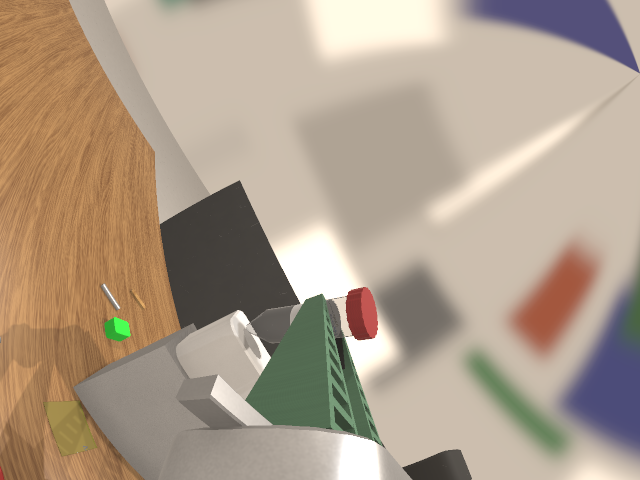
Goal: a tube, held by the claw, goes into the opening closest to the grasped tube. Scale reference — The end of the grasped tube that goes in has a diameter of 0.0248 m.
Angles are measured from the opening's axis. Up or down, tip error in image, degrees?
Up 16°
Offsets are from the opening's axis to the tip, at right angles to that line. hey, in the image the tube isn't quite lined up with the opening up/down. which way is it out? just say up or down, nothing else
up
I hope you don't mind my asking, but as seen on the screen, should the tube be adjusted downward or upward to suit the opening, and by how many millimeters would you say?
Downward, 11.8 mm
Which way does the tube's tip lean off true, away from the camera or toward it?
Away
